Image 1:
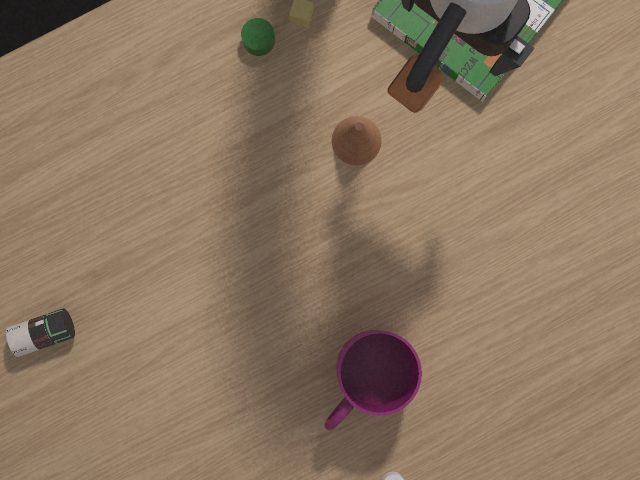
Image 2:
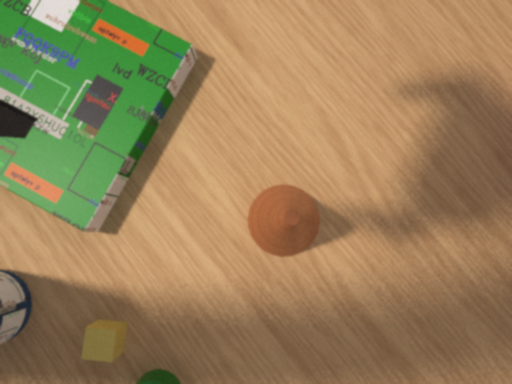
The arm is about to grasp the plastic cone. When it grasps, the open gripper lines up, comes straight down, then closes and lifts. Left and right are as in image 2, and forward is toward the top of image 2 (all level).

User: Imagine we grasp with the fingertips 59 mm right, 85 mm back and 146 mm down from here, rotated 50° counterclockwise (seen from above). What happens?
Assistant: A finger catches its edge, and pushes it aside.
